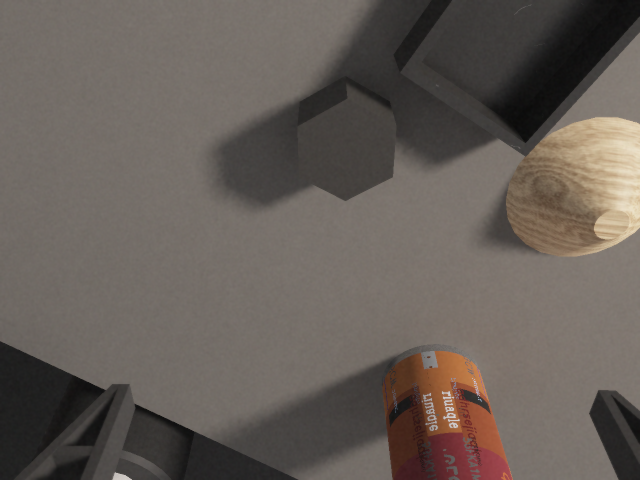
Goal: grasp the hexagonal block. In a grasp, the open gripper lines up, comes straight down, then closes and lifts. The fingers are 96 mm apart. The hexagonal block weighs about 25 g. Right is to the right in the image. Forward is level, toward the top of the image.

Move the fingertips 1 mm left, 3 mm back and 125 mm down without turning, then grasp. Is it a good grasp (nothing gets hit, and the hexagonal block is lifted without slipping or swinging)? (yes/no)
yes

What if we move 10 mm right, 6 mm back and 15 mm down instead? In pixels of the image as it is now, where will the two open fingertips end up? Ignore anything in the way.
(196, 365) and (605, 370)

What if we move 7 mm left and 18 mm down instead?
(124, 337) and (535, 342)

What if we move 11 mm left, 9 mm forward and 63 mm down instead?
(149, 205) and (481, 210)

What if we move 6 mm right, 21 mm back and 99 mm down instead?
(231, 227) and (491, 230)

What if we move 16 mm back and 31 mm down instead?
(174, 346) and (533, 351)

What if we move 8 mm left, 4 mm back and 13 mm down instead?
(116, 363) and (531, 368)
